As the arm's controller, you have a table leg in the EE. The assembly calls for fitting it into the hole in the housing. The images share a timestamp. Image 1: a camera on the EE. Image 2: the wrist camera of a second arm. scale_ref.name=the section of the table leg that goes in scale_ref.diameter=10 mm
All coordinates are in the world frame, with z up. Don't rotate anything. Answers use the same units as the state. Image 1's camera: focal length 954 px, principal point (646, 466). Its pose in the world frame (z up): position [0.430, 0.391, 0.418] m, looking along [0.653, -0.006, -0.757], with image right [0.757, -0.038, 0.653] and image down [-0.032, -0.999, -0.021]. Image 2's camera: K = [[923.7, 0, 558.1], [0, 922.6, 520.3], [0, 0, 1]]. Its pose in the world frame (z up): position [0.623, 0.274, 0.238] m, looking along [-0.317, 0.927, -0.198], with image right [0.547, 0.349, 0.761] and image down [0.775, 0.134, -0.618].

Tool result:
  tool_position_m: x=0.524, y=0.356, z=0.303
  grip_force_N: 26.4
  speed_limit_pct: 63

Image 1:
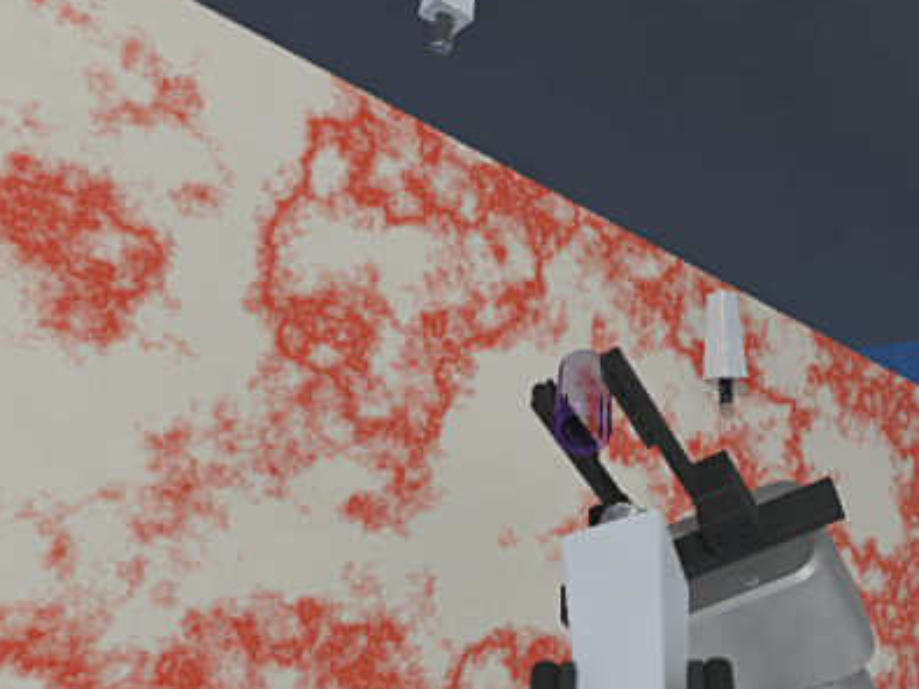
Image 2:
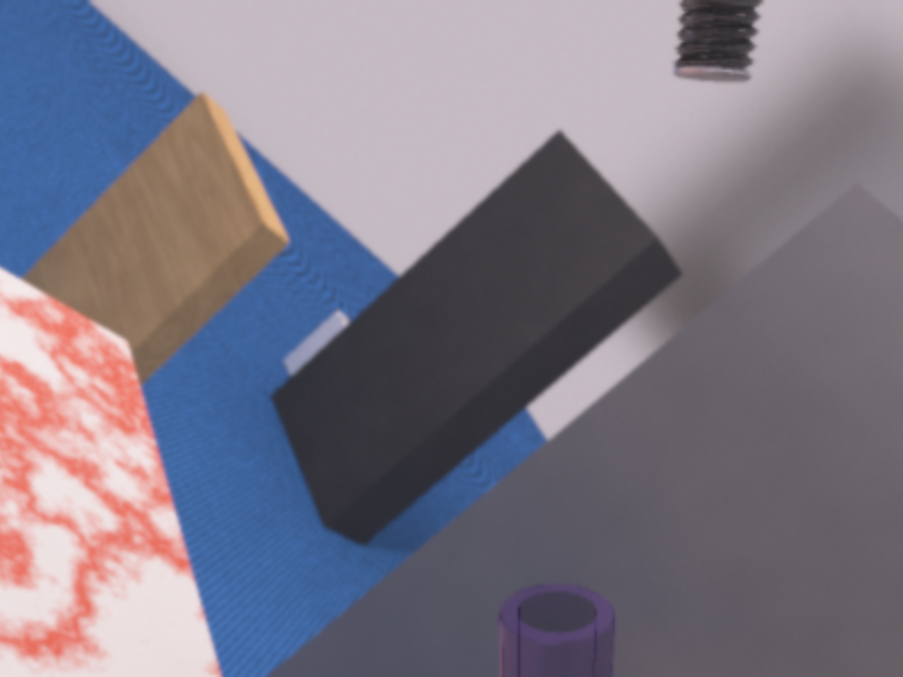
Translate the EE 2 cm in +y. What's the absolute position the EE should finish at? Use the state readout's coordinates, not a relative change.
x=0.524, y=0.376, z=0.303
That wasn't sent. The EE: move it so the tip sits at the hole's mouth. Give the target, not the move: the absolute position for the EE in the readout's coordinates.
x=0.559, y=0.378, z=0.243
